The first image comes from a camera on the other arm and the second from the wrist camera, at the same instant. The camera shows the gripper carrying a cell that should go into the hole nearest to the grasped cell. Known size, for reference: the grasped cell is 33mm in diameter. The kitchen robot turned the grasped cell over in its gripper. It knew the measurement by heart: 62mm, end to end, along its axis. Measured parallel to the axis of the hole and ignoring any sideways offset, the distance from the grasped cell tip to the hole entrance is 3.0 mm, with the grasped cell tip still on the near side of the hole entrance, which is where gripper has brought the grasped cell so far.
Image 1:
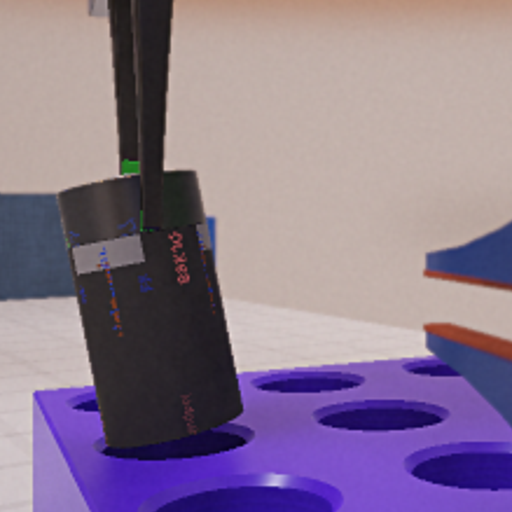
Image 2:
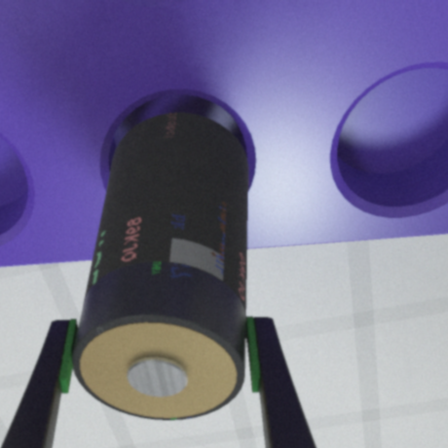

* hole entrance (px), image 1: (175, 438)
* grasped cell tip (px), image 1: (176, 427)
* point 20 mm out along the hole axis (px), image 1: (175, 357)
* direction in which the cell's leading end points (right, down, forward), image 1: [0.19, 0.98, 0.02]
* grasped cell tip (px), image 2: (179, 172)
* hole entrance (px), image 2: (177, 167)
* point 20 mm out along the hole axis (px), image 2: (176, 209)
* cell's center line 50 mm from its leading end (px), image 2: (162, 330)
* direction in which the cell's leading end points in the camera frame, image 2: [0.11, -0.80, 0.59]
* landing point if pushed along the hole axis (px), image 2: (179, 167)
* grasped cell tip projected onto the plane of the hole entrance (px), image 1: (176, 439)
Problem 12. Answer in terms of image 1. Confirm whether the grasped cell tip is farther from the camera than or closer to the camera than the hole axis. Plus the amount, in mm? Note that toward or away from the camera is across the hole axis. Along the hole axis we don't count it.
closer, 0.6 mm
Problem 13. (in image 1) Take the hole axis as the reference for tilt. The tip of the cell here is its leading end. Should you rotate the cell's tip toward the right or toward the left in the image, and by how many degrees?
Toward the left, 10°
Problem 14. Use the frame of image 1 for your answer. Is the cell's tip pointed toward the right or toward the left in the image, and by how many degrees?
Toward the right, 10°
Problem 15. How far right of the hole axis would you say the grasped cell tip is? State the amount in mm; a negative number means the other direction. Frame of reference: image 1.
0.2
